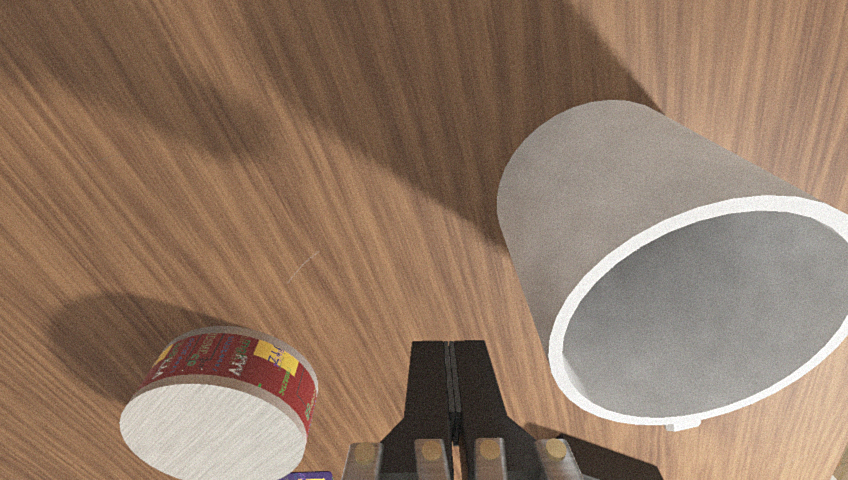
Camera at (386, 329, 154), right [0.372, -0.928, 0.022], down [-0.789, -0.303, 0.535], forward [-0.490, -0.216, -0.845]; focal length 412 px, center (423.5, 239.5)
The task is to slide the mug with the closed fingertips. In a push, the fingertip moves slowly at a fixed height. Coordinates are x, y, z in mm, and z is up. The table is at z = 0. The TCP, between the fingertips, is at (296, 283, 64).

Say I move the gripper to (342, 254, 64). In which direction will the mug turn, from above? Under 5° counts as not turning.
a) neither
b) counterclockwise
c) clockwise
c

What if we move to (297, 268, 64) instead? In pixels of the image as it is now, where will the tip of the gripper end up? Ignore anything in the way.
(489, 367)

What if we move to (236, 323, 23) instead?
(304, 351)

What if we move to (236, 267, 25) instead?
(420, 383)

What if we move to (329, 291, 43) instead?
(458, 230)

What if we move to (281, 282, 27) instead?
(427, 310)

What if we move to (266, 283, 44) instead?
(413, 366)

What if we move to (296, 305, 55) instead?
(382, 318)
